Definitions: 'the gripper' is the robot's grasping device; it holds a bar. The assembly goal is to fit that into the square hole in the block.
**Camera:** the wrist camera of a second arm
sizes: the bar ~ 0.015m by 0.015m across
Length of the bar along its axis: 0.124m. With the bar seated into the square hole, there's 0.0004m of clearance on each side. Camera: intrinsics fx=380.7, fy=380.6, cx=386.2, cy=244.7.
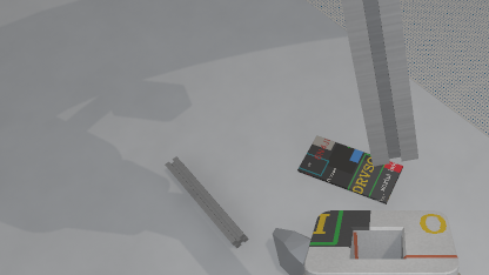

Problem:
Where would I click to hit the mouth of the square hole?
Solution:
(376, 242)
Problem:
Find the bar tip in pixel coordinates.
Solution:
(394, 154)
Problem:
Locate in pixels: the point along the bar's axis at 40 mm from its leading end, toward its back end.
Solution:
(373, 19)
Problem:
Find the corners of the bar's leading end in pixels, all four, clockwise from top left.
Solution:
(372, 150), (414, 143), (418, 158), (373, 166)
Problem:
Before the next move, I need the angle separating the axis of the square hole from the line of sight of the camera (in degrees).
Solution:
55°
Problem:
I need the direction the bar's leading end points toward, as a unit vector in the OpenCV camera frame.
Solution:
[0.16, 0.82, 0.54]
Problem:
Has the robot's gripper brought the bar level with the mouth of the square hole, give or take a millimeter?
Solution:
no
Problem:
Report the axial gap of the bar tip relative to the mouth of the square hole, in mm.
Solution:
17 mm
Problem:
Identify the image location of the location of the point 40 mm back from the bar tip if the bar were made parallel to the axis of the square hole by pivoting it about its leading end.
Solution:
(396, 18)
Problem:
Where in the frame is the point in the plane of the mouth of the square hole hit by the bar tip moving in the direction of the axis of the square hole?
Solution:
(394, 199)
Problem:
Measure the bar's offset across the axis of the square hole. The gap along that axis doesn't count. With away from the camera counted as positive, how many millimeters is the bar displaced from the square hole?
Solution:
27 mm
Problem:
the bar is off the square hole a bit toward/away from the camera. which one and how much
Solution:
away, 27 mm
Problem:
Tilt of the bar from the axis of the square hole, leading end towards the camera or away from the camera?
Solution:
towards
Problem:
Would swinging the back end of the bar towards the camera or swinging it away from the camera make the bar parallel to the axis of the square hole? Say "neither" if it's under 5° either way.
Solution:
neither
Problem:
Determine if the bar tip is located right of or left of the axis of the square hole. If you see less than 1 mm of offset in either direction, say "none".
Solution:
right
